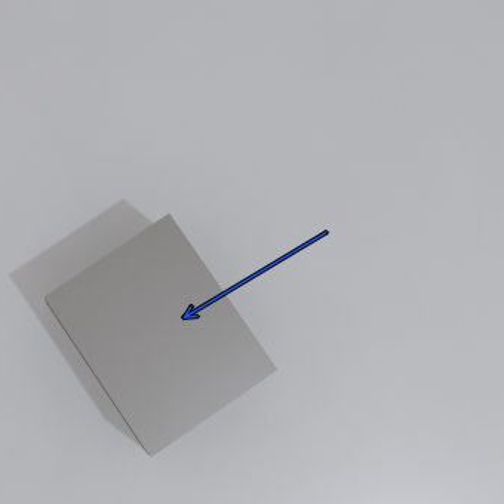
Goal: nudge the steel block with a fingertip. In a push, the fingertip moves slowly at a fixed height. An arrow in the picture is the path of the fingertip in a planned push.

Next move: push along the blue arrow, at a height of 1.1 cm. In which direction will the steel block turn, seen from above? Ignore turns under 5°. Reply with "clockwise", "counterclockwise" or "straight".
straight
